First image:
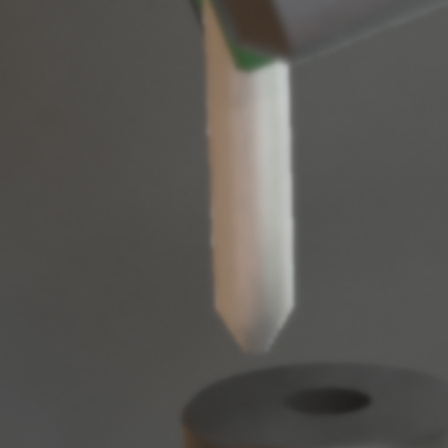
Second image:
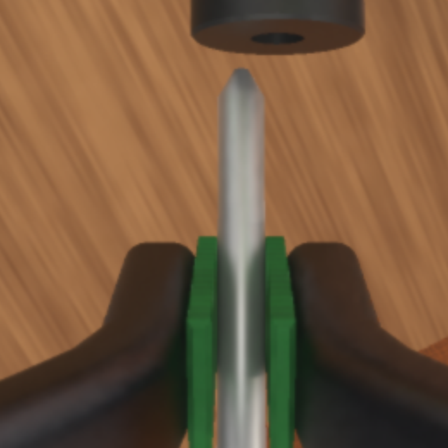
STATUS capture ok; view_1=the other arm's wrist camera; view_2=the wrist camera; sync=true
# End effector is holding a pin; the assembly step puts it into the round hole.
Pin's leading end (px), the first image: (255, 350)
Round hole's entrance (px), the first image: (327, 400)
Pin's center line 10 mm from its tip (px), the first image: (250, 182)
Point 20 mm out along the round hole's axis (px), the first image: (321, 47)
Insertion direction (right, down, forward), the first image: [0.01, 0.97, 0.23]
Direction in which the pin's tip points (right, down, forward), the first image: [0.01, 0.97, 0.23]
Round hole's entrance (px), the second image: (277, 38)
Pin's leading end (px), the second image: (241, 69)
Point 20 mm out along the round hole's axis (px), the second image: (278, 250)
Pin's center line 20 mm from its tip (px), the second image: (241, 274)
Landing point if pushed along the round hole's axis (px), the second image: (241, 46)
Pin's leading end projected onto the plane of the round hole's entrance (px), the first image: (257, 388)

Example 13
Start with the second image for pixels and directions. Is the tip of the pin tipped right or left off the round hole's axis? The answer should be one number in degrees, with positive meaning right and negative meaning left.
0

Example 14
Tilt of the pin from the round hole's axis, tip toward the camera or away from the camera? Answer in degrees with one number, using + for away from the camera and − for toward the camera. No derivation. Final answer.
0

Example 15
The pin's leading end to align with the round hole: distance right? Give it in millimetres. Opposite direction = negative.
3.5

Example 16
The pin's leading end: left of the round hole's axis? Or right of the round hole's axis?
Left

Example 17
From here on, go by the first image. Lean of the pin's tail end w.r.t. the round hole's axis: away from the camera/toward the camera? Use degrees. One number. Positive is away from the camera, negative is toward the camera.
0
